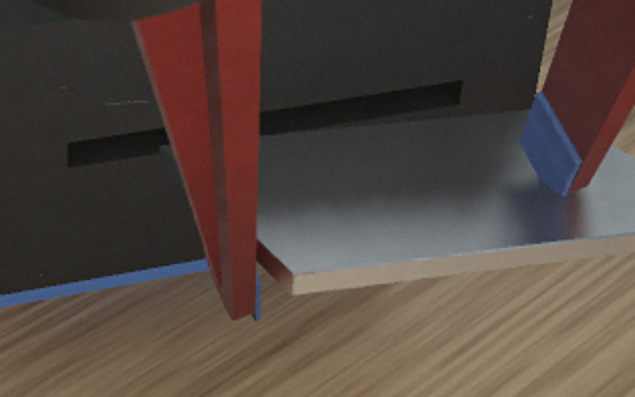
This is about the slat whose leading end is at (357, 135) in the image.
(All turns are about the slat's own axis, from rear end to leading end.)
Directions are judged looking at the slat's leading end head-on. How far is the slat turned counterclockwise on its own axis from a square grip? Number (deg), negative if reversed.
20
